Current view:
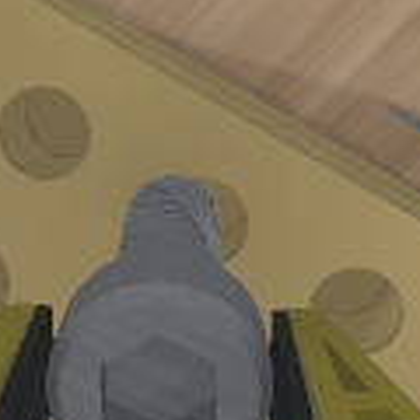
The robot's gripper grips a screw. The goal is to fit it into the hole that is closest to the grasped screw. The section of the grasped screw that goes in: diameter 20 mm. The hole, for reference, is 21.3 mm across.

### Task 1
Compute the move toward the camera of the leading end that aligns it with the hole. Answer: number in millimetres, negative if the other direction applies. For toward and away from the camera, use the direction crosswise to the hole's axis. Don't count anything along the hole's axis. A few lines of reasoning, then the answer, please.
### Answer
Leading end at (172,217), hole at (200,223)
Gap along the axis ≈ 4.2 mm
Pushed straight in, it lands at (174,211)
Its miss has a component of 3.8 px toward the camera
Scale that way ≈ 4.29 px/mm
Offset = 3.8 / 4.29 = 0.9 mm
Answer: -0.9

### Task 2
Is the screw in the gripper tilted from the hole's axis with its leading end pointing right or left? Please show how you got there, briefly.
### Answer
Leading end at (172,217)
50 mm back along its center line: (164,324)
If it were straight, that would be at (138,310)
The difference has a component of 28.8 px right
At about 6.34 px/mm, that's 28.8 / 6.34 = 4.5 mm
Its back end leans asin(4.5 / 50) = 5° that way, so its leading end points left
Answer: Left

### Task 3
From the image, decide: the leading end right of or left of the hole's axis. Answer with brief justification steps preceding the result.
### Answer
Leading end at (172,217), hole at (200,223)
Gap along the axis ≈ 4.2 mm
Pushed straight in, it lands at (174,211)
Its miss has a component of 28.5 px left
Scale that way ≈ 4.49 px/mm
Offset = 28.5 / 4.49 = 6.3 mm
Answer: Left

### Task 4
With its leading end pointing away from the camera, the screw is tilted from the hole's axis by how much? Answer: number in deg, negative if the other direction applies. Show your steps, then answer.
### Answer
If it were straight, the screw would be seen about 18° from end-on
It's seen about 20° from end-on
Its back end leans 20 - 18 = 2° away from the camera, so its leading end points toward the camera
Answer: -2
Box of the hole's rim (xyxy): [153, 177, 248, 268]
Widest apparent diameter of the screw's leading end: 83 px
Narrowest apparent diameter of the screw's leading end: 78 px
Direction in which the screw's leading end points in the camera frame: [0.01, -0.24, 0.97]
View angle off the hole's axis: 18 degrees
